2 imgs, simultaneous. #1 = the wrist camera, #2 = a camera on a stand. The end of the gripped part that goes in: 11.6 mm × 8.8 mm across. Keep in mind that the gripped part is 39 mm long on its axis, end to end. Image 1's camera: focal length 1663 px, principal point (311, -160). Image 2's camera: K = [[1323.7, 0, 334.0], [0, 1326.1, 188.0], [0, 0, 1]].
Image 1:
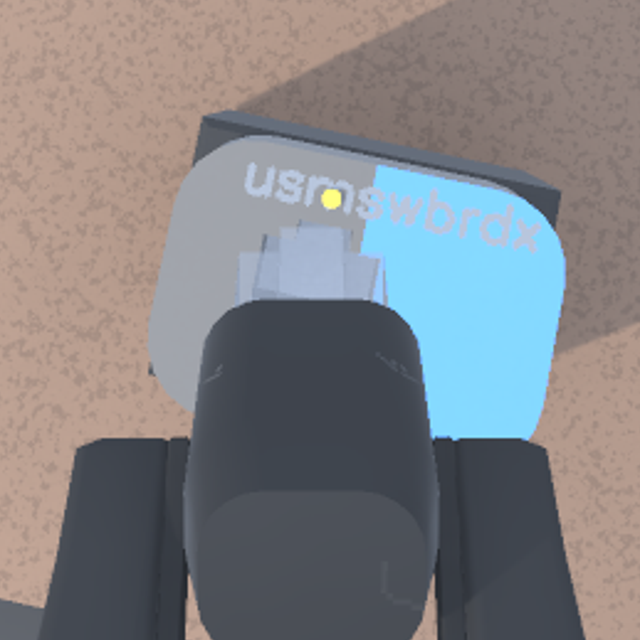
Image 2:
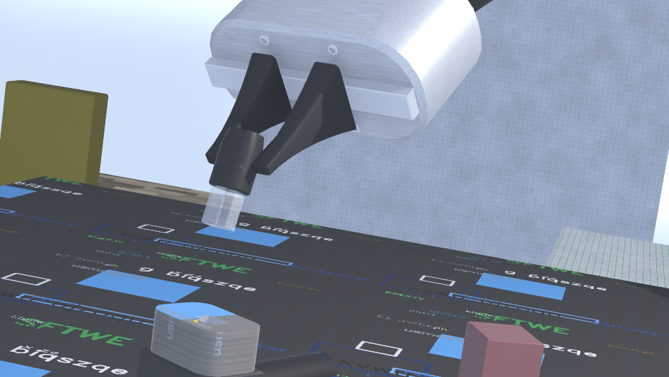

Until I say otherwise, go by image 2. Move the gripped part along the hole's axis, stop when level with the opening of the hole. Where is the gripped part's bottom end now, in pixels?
(205, 321)
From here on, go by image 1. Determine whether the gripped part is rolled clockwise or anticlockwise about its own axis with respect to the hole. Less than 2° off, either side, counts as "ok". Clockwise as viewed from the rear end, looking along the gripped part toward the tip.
anticlockwise
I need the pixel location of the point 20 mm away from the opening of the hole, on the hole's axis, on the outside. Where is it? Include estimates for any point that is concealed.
(310, 308)
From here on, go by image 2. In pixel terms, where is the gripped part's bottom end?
(217, 226)
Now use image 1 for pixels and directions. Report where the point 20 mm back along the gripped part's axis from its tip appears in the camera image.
(311, 415)
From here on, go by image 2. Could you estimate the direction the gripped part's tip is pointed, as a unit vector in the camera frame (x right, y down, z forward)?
[-0.28, 0.95, -0.13]
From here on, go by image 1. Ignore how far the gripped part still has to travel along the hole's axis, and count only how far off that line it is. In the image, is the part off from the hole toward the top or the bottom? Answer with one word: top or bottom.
top
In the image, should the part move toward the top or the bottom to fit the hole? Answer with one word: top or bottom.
bottom
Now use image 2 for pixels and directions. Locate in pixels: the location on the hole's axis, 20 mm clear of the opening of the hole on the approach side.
(218, 270)
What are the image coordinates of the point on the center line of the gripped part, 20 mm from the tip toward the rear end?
(232, 177)
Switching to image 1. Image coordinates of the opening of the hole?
(315, 282)
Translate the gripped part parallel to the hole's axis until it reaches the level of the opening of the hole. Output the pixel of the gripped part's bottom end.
(319, 243)
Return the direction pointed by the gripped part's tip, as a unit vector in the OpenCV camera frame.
[0.00, -0.17, 0.99]
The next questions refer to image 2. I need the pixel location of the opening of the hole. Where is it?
(212, 320)
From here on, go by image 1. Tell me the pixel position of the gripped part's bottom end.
(311, 289)
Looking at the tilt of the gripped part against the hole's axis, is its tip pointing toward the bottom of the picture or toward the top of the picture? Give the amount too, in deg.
18° up
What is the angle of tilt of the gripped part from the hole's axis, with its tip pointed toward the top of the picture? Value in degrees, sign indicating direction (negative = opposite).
18
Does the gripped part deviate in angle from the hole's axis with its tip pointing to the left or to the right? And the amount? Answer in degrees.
1° left
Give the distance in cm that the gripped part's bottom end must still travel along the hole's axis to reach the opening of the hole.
3.8 cm
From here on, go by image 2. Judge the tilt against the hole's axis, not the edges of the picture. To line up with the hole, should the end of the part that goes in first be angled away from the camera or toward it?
away
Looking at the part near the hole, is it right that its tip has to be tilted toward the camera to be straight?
No
